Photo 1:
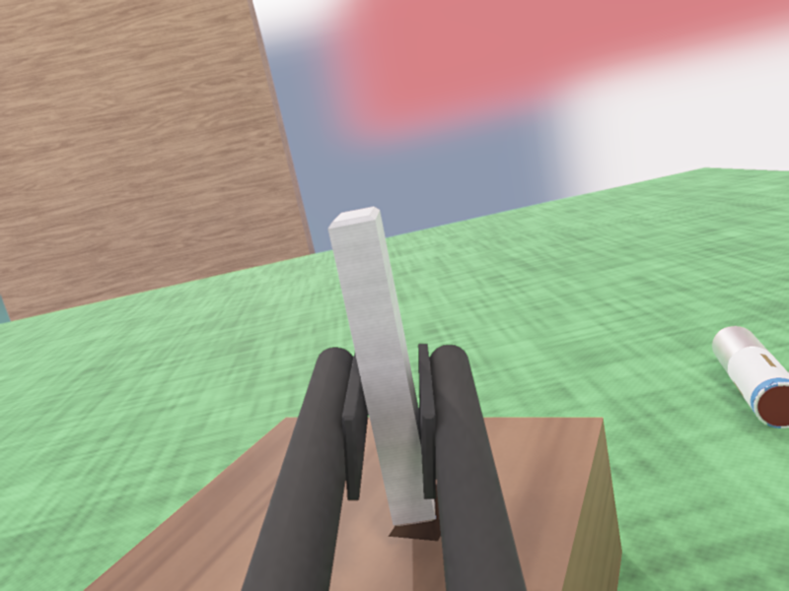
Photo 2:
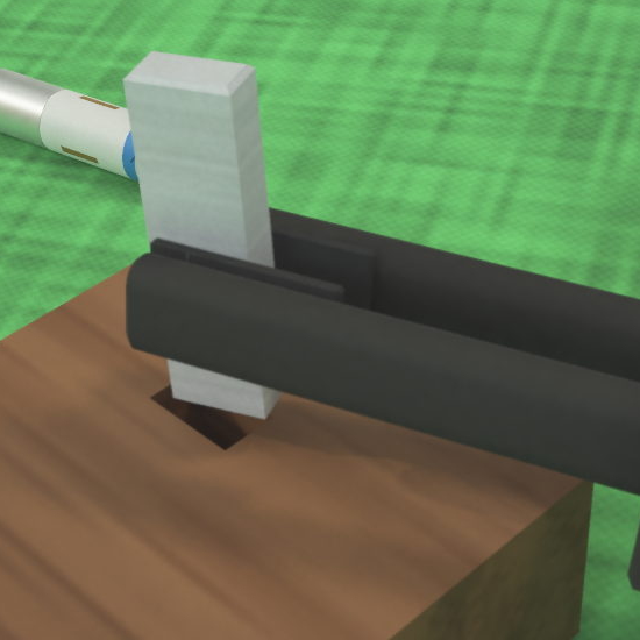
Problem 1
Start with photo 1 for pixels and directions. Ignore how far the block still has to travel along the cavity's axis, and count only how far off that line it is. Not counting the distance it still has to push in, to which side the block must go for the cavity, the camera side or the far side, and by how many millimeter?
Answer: To the far side, 4.3 mm.

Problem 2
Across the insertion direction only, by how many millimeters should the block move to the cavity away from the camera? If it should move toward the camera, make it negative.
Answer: +4.3 mm

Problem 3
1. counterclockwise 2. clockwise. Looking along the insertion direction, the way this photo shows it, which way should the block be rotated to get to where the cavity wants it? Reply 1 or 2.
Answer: 2

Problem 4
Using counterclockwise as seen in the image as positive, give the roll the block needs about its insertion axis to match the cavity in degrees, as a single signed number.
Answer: -23

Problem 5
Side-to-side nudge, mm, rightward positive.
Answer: 2.4 mm
